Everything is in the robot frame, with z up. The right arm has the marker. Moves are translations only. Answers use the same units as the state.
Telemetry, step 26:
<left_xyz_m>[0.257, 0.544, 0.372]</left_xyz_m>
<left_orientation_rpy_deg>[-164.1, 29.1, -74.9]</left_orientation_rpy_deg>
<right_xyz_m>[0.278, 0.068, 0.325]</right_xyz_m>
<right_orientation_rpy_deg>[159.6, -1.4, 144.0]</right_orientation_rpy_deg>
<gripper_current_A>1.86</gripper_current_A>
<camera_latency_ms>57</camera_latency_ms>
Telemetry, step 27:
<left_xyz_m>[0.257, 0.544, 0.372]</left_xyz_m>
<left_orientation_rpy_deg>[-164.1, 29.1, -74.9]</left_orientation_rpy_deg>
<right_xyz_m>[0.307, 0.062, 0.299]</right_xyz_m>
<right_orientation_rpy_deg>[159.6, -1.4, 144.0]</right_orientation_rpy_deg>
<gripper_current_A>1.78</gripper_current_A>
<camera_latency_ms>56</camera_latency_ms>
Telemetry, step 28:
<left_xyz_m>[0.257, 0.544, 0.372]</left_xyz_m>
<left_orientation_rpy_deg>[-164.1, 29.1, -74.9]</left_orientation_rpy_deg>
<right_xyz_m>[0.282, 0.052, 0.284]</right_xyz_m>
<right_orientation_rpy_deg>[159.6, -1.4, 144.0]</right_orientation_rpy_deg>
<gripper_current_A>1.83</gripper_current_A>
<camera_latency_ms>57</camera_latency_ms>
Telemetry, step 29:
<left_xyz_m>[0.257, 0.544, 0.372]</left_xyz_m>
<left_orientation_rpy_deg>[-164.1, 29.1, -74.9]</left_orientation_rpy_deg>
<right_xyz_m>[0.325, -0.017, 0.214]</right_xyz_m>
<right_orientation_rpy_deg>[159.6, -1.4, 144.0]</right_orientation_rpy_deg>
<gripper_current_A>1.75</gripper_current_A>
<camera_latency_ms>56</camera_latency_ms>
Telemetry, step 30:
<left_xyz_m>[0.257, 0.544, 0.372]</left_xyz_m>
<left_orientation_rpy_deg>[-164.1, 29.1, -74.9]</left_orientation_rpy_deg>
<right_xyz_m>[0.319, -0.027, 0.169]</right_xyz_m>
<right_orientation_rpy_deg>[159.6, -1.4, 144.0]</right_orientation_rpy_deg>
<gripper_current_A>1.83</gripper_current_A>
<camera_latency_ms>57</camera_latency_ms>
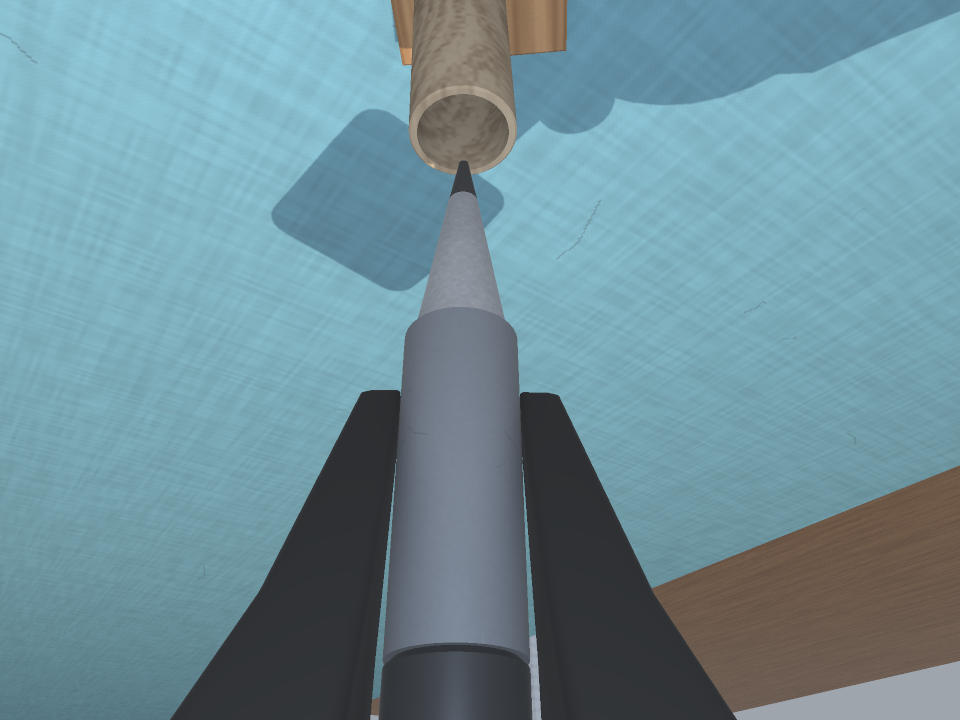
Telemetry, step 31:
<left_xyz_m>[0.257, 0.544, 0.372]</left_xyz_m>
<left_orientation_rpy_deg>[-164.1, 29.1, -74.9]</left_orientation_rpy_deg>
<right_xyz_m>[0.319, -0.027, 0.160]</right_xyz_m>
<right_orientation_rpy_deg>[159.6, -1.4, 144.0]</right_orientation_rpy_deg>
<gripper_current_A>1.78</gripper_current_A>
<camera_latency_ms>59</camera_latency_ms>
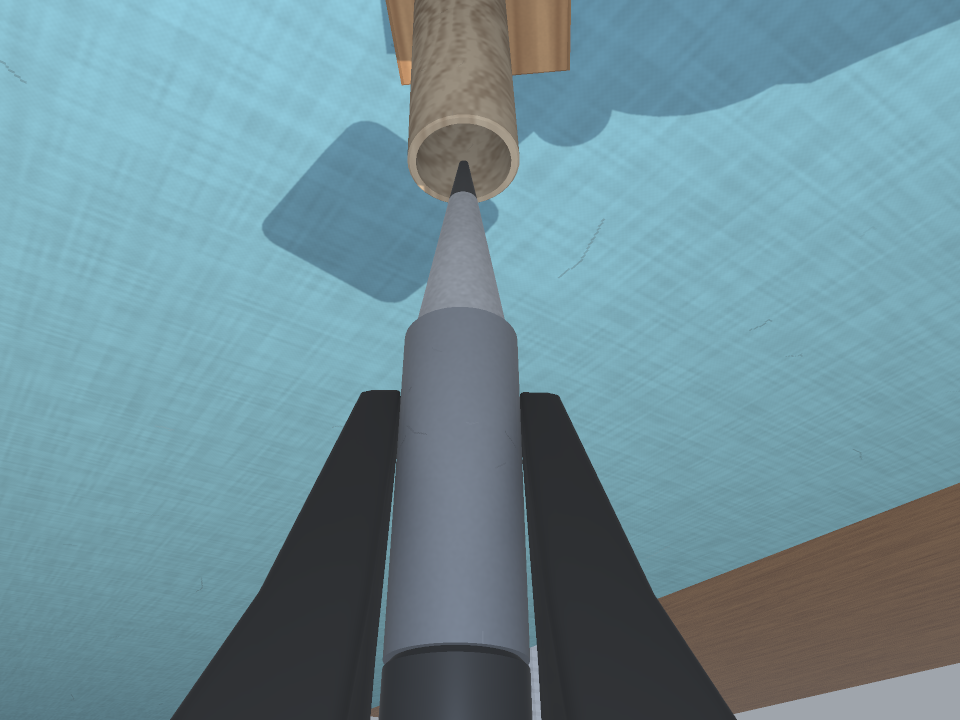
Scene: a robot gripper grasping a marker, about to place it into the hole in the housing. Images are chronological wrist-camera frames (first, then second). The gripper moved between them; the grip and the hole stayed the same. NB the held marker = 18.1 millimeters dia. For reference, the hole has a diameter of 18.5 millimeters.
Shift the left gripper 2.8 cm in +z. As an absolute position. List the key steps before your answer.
Now at [0.257, 0.544, 0.372]
Move by [0.000, 0.000, 0.028]
x: 0.257 + 0.000 = 0.257
y: 0.544 + 0.000 = 0.544
z: 0.372 + 0.028 = 0.400
So: [0.257, 0.544, 0.400]
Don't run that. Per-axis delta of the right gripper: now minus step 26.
[0.041, -0.095, -0.165]
